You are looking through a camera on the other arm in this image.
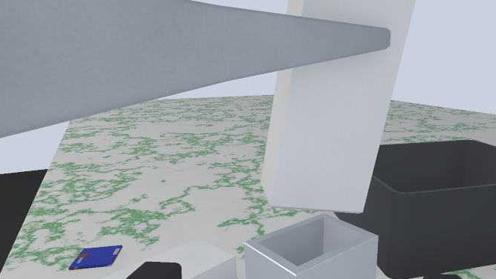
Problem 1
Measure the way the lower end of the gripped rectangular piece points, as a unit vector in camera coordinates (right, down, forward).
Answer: [-0.19, 0.93, 0.31]
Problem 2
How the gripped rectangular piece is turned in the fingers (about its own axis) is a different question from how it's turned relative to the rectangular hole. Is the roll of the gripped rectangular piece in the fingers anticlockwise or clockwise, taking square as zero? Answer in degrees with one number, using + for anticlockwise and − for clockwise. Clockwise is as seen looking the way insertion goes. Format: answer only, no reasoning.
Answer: -11.8
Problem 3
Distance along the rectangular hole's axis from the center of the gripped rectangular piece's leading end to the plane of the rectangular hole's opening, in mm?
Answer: 18.0 mm
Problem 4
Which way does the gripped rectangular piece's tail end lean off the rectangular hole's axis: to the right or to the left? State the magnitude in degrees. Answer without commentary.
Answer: Right, 10.8°
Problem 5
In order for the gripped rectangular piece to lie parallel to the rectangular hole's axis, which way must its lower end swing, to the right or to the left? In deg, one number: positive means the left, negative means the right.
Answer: -10.8
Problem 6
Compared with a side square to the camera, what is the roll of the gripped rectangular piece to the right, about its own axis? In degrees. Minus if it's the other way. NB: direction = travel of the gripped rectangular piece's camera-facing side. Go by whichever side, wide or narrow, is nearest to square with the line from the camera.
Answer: 19.0
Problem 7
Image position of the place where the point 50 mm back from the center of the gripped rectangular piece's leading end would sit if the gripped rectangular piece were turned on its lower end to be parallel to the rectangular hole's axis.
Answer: (309, 81)
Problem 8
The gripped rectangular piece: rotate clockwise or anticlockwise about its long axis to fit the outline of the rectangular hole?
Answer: Anticlockwise
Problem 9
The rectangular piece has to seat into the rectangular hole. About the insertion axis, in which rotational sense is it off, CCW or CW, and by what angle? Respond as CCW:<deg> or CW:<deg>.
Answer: CW:26.6
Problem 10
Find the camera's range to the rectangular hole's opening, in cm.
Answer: 16.7 cm
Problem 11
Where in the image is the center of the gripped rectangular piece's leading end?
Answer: (309, 199)
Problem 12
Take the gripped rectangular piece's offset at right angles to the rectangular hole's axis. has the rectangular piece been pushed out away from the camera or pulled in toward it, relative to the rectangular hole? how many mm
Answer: pushed out away from the camera, 2.5 mm
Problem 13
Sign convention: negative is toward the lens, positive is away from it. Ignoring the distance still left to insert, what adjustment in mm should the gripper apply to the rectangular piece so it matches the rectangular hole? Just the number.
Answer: -2.5
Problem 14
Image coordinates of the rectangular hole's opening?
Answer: (312, 238)
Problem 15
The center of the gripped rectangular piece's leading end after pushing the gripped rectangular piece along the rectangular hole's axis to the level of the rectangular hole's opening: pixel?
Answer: (309, 236)
